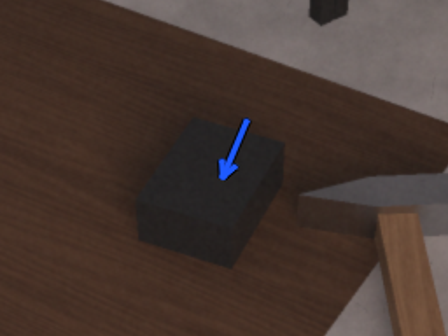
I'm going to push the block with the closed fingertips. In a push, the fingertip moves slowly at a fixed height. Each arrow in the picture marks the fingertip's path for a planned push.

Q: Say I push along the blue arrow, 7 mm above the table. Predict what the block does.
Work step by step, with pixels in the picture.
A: The push goes from (246, 121) to (223, 176).
In the picture, it goes mostly down.
The center of mass is at (211, 191). Projected to the push's height, it's at (211, 201).
The push's line passes through the center of mass.
Pushing down, through the center of mass, slides it with almost no turn.
Answer: It slides along with almost no turn.
